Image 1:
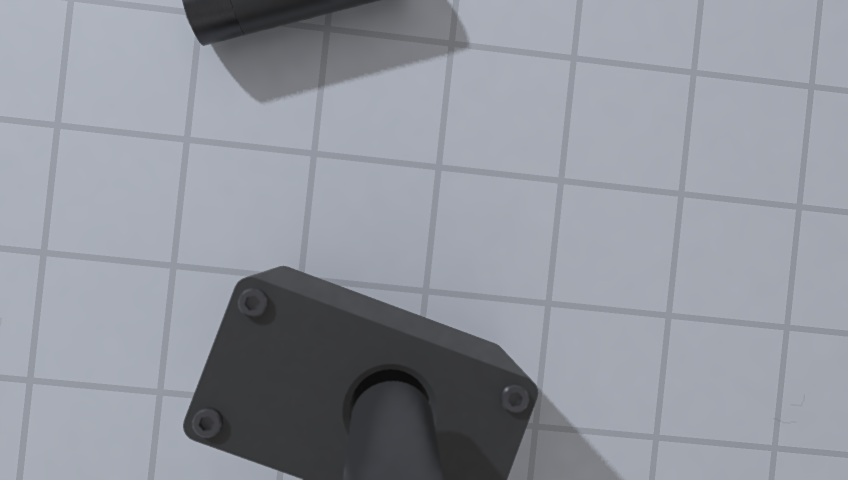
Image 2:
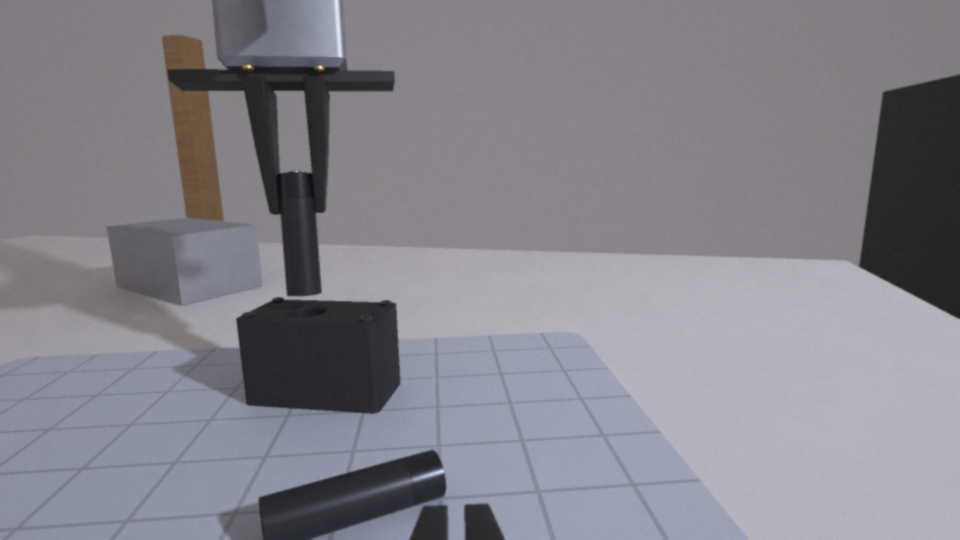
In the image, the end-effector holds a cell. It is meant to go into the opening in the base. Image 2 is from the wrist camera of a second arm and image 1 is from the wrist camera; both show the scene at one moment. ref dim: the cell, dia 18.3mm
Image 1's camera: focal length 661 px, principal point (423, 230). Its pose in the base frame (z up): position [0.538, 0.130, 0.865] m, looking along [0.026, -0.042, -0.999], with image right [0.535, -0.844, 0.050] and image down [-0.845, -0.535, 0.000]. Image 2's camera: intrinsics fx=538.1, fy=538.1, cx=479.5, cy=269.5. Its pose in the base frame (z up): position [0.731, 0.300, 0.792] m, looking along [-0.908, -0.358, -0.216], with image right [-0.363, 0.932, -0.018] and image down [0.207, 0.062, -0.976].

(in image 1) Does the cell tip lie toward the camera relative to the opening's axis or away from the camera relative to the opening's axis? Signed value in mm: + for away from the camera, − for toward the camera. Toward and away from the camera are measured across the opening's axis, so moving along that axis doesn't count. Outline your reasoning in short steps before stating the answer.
Image 1: leading end at (392, 419), opening at (390, 411)
Image 2: leading end at (304, 294), opening at (307, 311)
Let g be the gap along the axis, d the offset away from image 1's camera, and s the offset to the right in image 1
s ≈ 0.5 mm
In image 1 it looks 1.8 mm out along the axis: 0.26 g + 0.96 d - 0.01 s = 1.8
In image 2 it looks 9.2 mm out along the axis: 0.96 g + 0.27 d + 0.04 s = 9.2
Solving: g = 9.8 mm, d = -0.8 mm
Answer: -0.8

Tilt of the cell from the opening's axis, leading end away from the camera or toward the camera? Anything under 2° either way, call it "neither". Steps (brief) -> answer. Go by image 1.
Leading end at (392, 419)
20 mm back along its center line: (392, 463)
If it were straight, that would be at (392, 449)
The difference has a component of 14.3 px away from the camera
At about 5.17 px/mm, that's 14.3 / 5.17 = 2.8 mm
Its back end leans asin(2.8 / 20) = 8° that way, so its leading end points toward the camera
Answer: Toward
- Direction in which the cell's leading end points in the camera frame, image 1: [-0.05, -0.14, 0.99]
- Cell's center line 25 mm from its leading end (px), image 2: (301, 248)
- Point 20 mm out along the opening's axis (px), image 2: (303, 275)
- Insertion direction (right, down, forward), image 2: [0.02, 0.98, 0.22]
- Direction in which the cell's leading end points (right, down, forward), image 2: [0.05, 1.00, 0.08]
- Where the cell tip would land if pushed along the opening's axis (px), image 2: (306, 311)
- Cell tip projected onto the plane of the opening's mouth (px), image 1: (392, 408)

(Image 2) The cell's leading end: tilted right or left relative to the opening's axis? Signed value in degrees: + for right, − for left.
-1

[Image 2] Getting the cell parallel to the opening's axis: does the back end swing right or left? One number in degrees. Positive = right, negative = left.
-1
